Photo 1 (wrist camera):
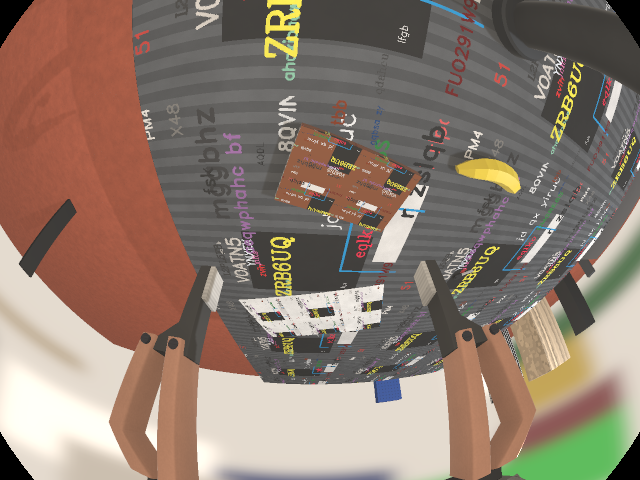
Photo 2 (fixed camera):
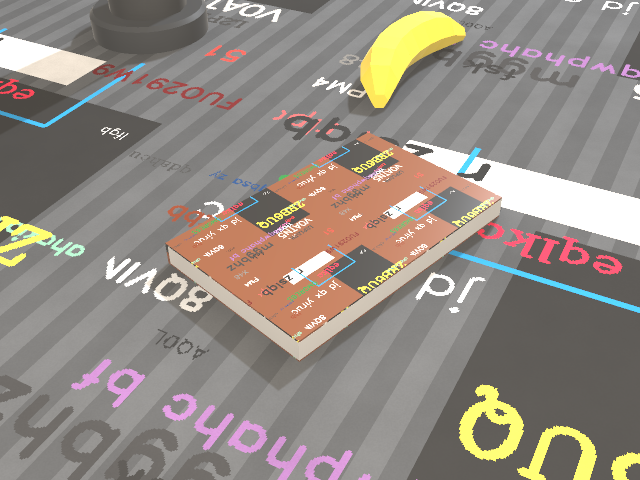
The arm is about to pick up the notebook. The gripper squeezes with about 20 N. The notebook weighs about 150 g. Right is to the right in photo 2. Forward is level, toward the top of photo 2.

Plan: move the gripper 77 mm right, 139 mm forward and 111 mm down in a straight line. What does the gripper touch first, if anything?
Nothing
